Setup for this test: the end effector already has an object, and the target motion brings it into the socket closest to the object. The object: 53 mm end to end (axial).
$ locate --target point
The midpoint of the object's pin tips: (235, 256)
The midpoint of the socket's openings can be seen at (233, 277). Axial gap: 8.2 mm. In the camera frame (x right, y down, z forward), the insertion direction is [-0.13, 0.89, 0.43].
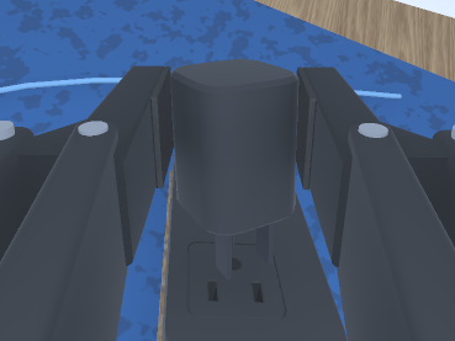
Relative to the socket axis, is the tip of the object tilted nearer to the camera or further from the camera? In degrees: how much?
6° nearer
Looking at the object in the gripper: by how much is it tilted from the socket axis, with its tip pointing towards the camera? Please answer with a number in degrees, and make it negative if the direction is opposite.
6
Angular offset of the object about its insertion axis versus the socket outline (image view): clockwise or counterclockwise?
counterclockwise
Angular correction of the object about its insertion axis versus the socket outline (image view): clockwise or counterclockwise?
clockwise
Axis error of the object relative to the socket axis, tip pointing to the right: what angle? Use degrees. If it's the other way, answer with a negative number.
9
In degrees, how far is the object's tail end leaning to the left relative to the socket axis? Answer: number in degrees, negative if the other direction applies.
9
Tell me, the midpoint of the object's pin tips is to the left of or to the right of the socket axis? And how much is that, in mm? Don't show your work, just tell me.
0.6 mm left
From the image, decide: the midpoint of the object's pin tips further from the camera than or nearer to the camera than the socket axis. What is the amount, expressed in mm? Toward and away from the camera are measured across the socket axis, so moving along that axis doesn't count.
0.5 mm nearer
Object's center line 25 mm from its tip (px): (234, 175)
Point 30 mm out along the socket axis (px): (248, 191)
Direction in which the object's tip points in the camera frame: [0.01, 0.95, 0.32]
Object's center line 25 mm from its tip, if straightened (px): (248, 181)
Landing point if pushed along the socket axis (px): (231, 277)
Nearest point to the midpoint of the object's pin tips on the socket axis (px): (237, 255)
